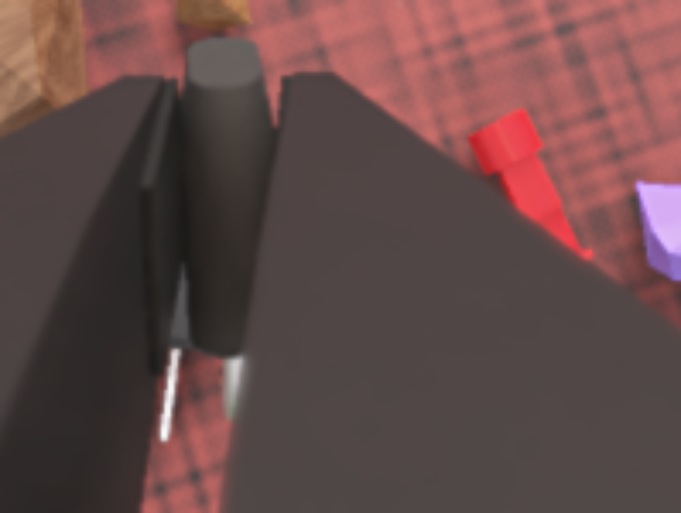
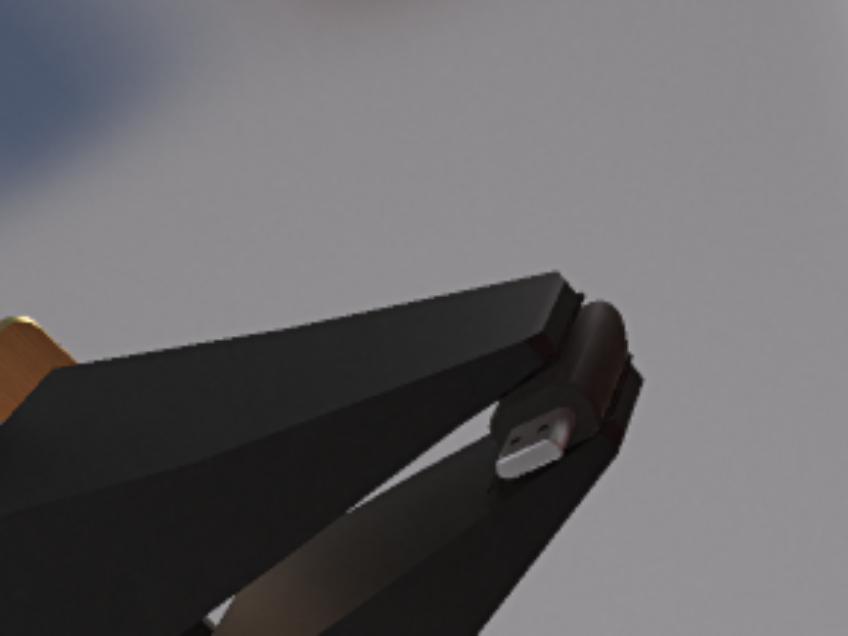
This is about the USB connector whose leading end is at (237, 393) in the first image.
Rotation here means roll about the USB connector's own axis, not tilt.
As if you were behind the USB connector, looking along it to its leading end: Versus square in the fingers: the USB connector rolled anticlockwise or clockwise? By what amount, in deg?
7° anticlockwise
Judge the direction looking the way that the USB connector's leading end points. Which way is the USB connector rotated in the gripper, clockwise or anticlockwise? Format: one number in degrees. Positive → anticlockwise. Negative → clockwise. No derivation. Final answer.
7
